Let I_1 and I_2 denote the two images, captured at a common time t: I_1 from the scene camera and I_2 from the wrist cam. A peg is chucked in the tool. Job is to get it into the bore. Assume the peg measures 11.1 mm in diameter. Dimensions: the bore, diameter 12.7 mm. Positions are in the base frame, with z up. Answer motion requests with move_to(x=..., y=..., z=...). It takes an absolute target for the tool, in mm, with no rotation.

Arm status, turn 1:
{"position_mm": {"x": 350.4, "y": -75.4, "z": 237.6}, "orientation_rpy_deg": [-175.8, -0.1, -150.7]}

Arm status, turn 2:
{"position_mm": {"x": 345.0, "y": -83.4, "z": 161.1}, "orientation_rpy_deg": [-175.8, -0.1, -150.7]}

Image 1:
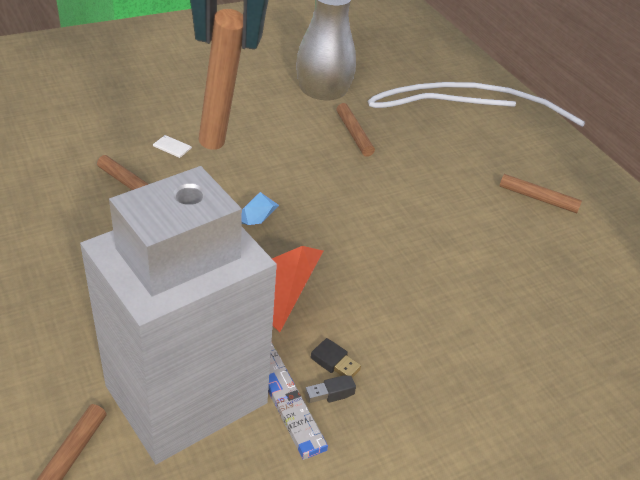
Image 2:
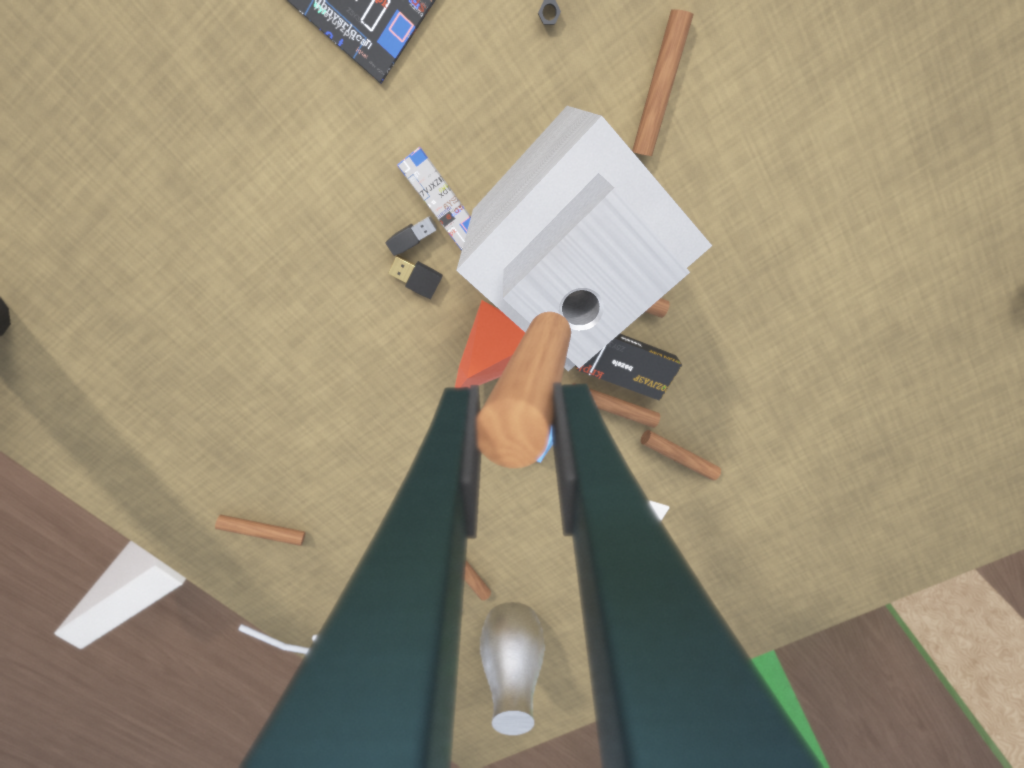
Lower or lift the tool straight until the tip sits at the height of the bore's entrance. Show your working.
Now at {"x": 345.0, "y": -83.4, "z": 161.1}
Move by {"x": 0.0, "y": 0.0, "z": -40.7}
x: 345.0 + 0.0 = 345.0
y: -83.4 + 0.0 = -83.4
z: 161.1 - 40.7 = 120.4
Final answer: move_to(x=345.0, y=-83.4, z=120.4)
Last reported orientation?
[-175.8, -0.1, -150.7]
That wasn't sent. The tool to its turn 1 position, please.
move_to(x=350.4, y=-75.4, z=237.6)
